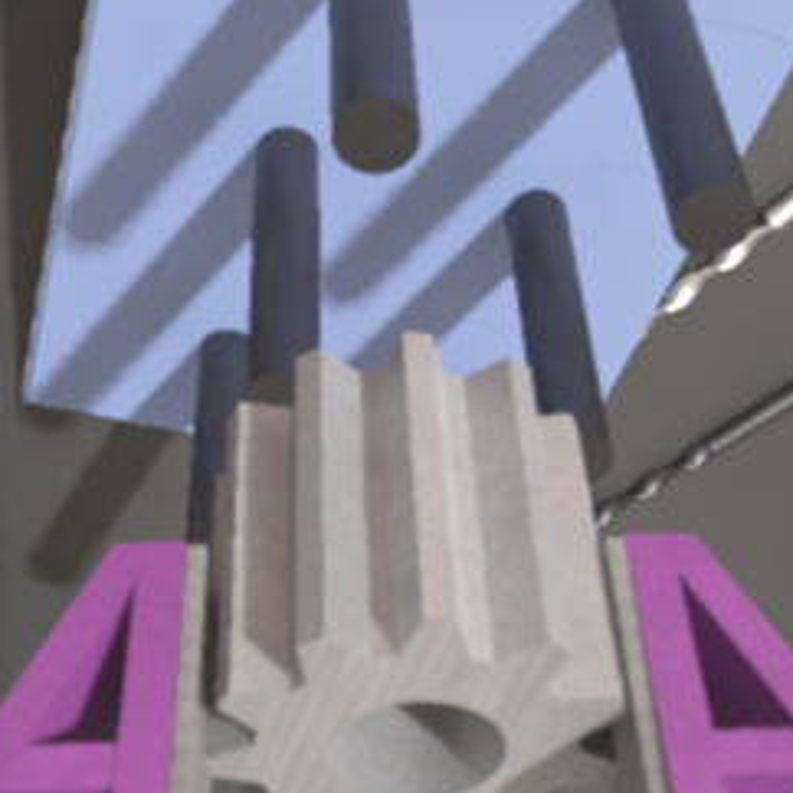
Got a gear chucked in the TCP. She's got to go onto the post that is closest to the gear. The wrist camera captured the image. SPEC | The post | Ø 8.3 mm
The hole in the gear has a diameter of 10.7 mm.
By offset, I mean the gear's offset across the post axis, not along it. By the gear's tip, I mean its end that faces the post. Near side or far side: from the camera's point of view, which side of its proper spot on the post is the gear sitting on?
Near side
